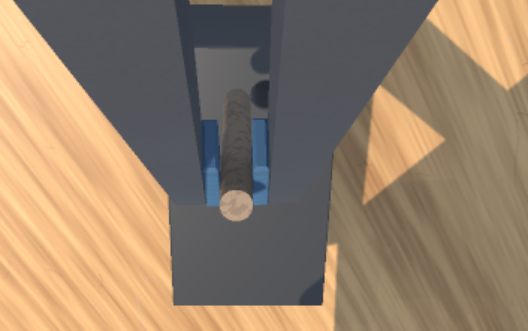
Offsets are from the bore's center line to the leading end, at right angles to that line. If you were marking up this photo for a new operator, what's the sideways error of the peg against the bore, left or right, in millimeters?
Left, 5.3 mm
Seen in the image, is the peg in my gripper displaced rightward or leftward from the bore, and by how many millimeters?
Leftward, 5.3 mm
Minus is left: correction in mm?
5.3 mm
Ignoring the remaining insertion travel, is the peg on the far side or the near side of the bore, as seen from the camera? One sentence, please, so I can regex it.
It is on the near side.
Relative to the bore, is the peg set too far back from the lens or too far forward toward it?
Too far forward toward the lens, 3.8 mm.
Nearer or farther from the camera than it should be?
nearer
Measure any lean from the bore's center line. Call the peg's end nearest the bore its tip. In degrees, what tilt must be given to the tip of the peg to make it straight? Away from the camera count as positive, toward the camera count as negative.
-4°
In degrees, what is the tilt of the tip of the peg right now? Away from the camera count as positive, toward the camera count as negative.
+4°
